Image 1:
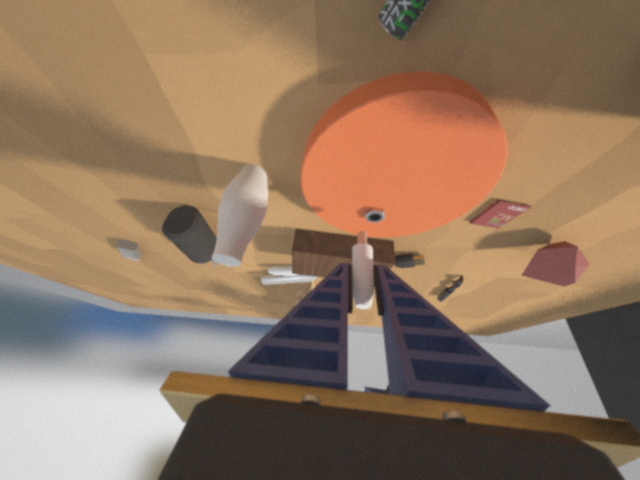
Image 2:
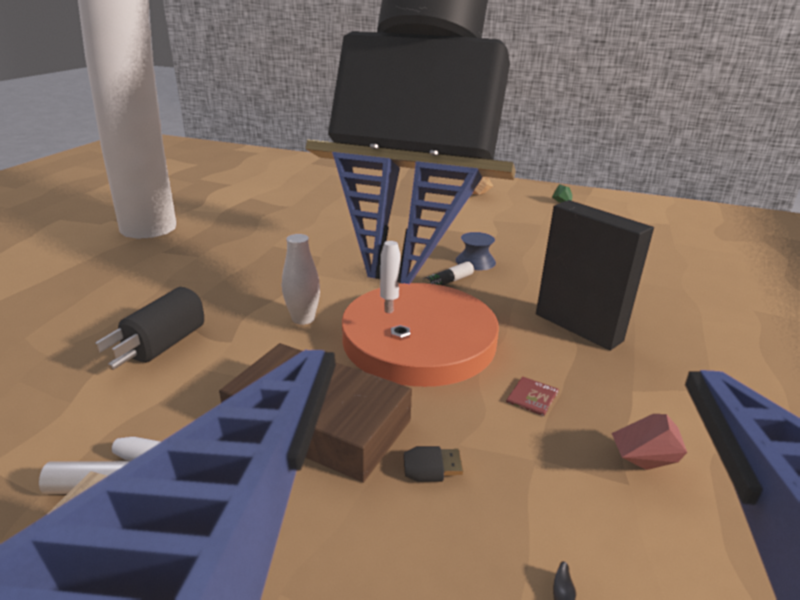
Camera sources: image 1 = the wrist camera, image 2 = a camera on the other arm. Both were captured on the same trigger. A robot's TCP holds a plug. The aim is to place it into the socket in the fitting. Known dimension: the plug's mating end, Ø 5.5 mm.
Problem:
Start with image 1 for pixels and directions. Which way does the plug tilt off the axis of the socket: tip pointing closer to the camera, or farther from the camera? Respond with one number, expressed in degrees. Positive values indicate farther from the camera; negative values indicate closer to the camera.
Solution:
3
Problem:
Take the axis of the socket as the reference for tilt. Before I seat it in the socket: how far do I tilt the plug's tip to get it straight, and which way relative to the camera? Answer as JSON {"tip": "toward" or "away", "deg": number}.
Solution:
{"tip": "toward", "deg": 3}
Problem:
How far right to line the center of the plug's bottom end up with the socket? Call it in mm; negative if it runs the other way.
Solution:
8
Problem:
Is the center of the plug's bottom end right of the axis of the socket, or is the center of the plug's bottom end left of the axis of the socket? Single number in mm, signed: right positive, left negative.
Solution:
-8
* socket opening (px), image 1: (374, 217)
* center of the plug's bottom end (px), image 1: (362, 232)
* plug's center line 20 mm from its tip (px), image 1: (362, 262)
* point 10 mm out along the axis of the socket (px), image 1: (375, 231)
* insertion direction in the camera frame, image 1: [0.09, -0.86, 0.50]
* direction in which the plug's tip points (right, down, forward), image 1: [0.09, -0.83, 0.55]
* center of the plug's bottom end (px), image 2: (388, 312)
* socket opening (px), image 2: (400, 330)
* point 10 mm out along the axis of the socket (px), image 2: (401, 316)
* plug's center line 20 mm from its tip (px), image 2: (389, 281)
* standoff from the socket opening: 11 mm
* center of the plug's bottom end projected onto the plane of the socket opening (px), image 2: (388, 327)
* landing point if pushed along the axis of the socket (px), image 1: (361, 217)
